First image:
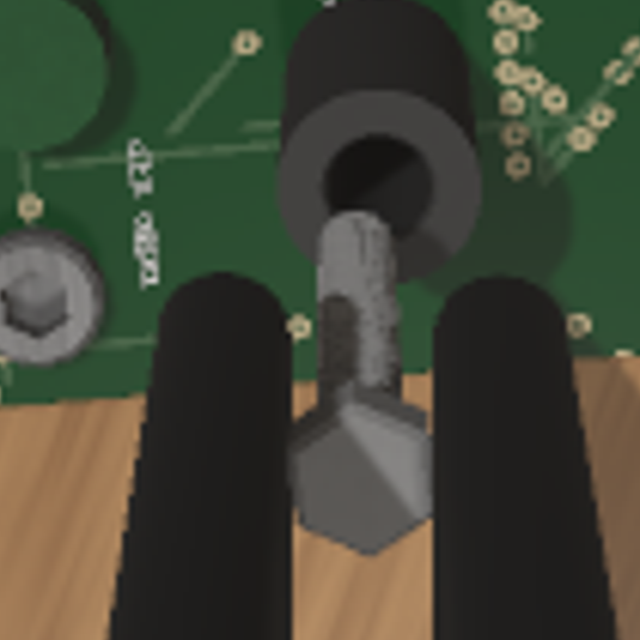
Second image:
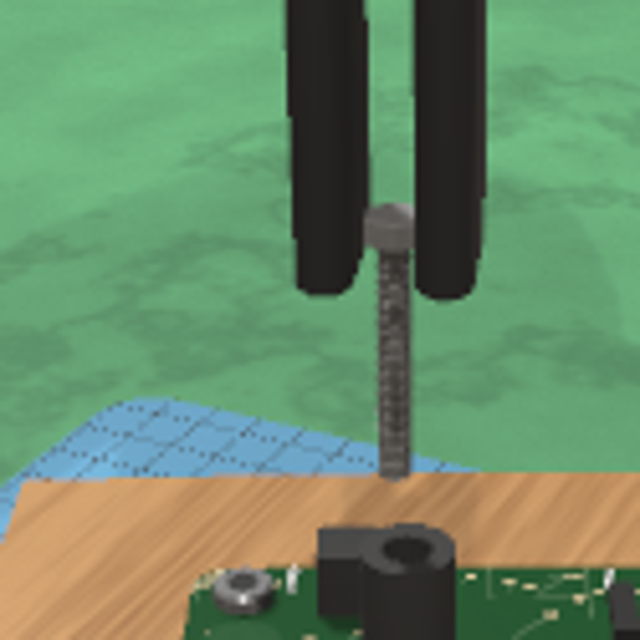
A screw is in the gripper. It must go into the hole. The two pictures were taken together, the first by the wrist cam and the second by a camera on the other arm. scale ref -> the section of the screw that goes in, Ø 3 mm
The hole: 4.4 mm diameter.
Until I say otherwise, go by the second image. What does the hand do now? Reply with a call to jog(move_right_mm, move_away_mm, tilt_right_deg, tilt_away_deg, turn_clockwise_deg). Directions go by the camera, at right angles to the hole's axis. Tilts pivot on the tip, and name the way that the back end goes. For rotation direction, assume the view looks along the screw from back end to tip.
jog(0.9, -0.1, -1, 0, 0)
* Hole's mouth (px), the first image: (378, 188)
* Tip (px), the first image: (355, 245)
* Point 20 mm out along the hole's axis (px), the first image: (381, 359)
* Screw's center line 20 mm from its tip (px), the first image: (361, 437)
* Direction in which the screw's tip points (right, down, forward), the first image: [0.05, -0.13, 0.99]
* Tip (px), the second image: (395, 473)
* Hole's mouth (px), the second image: (407, 548)
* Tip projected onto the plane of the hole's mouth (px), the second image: (396, 547)
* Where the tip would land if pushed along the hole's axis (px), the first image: (356, 187)
